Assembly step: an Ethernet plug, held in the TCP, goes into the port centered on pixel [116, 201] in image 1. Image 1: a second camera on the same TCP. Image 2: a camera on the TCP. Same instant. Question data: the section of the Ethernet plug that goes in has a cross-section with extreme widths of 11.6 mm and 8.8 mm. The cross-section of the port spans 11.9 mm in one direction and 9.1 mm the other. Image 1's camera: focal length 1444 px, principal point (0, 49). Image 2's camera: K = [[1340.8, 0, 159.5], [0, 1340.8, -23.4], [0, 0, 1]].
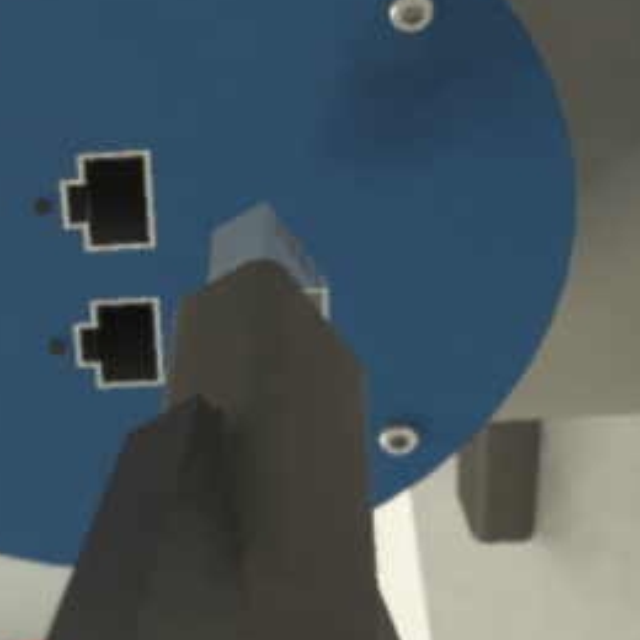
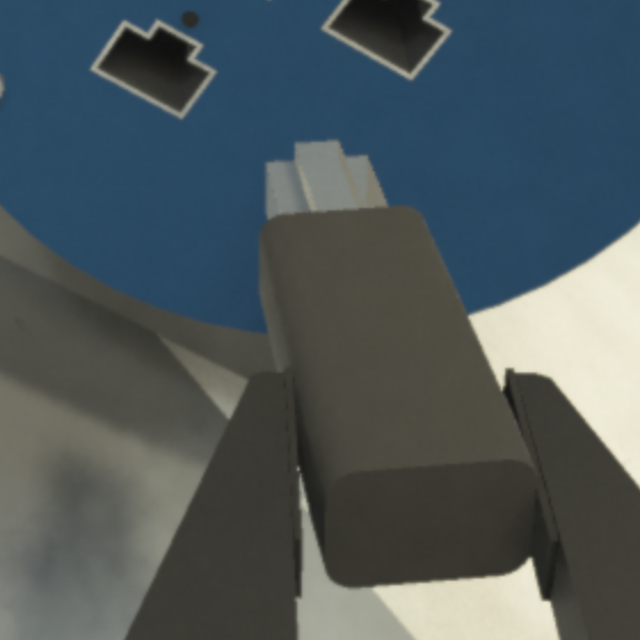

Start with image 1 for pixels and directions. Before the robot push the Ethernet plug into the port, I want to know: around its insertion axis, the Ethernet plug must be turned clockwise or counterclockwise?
Clockwise

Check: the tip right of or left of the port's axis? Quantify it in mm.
15.9 mm right

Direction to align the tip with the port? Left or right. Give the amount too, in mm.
15.9 mm left

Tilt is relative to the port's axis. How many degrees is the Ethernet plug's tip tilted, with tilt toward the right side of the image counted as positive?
7.4°

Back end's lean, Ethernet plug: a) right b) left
b

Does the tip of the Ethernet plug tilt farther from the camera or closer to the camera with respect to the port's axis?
farther

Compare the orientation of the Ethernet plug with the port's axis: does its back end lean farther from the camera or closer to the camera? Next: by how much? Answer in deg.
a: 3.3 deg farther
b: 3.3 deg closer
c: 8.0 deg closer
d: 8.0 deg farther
b
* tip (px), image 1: (271, 254)
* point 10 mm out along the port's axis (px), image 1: (119, 252)
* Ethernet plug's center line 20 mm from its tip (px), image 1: (268, 371)
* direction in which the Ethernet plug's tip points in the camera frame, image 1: [0.18, -0.42, 0.89]
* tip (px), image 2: (315, 182)
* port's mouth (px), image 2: (386, 29)
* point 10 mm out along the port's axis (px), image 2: (395, 73)
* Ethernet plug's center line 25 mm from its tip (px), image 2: (360, 315)
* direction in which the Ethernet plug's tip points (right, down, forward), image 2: [-0.07, -0.38, 0.92]
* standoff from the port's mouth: 12.0 mm
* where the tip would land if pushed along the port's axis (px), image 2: (310, 125)
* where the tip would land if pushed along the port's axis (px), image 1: (258, 193)
